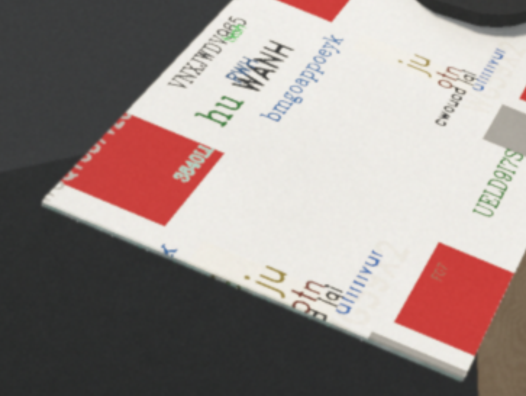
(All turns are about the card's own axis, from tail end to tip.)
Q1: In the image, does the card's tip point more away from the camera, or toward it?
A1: Toward

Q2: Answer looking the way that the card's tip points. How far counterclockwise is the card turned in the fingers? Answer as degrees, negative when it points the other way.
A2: 5
